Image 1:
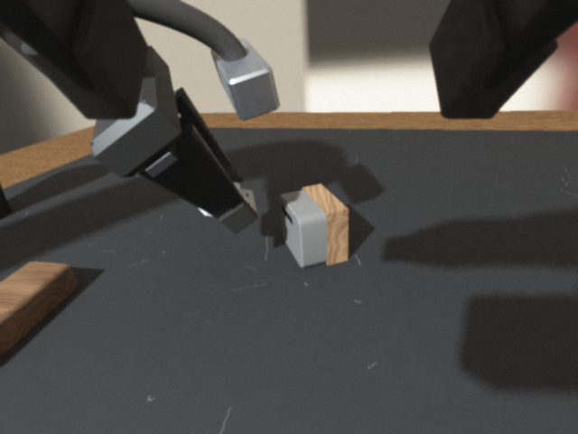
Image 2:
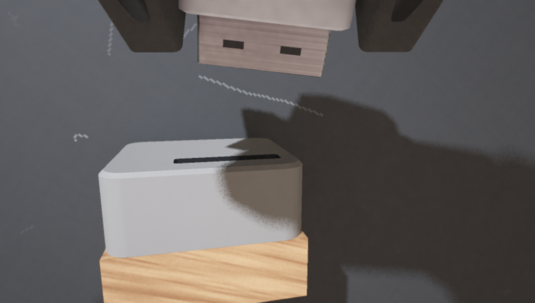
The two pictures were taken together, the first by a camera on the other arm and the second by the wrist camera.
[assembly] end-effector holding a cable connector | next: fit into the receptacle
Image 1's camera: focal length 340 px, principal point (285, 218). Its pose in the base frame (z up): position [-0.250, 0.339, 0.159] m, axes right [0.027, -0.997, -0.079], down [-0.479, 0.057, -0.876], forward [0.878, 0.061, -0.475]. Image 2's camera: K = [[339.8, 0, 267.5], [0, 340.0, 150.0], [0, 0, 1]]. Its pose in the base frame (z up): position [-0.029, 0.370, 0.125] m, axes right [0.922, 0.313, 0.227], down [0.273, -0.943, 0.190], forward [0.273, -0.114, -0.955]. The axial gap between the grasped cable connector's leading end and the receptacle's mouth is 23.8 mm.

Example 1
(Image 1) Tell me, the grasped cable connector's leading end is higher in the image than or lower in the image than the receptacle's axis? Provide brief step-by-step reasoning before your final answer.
Leading end at (253, 203), receptacle at (286, 214)
Gap along the axis ≈ 23.8 mm
Pushed straight in, it lands at (283, 197)
Its miss has a component of 16.7 px up in the image
Scale that way ≈ 1.27 px/mm
Offset = 16.7 / 1.27 = 13.1 mm
So: higher

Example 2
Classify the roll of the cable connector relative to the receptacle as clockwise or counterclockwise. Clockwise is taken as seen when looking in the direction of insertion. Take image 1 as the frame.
clockwise

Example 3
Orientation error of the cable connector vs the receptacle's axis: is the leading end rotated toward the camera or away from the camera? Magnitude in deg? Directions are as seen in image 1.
away, 9°

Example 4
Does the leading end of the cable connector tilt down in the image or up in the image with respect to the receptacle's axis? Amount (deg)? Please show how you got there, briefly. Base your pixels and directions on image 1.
Leading end at (253, 203)
10 mm back along its center line: (241, 201)
If it were straight, that would be at (240, 206)
The difference has a component of 4.5 px up in the image
At about 1.31 px/mm, that's 4.5 / 1.31 = 3.4 mm
Its back end leans asin(3.4 / 10) = 20° that way, so its leading end points down in the image
So: down, 20°

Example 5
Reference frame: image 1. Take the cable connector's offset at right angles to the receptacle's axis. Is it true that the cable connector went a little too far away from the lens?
Yes

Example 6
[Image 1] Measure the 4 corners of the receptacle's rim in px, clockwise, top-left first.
(281, 203), (292, 218), (292, 225), (281, 209)

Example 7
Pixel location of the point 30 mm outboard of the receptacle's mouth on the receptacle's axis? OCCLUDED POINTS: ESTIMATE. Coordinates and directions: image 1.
(249, 222)

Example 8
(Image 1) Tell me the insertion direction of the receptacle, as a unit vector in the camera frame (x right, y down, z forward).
[0.95, -0.21, 0.22]

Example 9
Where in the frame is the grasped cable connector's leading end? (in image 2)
(260, 67)

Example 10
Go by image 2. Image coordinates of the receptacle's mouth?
(228, 158)

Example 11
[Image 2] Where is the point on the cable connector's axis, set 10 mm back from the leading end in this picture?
(264, 22)

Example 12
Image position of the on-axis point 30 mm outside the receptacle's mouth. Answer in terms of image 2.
(225, 43)

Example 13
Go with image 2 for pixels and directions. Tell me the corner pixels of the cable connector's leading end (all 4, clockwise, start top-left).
(201, 56), (319, 69), (322, 78), (196, 64)

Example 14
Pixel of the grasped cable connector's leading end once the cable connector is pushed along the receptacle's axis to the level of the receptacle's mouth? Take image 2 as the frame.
(260, 167)

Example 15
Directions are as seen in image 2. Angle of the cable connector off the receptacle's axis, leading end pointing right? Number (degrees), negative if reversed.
-4

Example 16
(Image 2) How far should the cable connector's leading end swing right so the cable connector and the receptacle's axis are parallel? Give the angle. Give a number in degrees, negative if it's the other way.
4
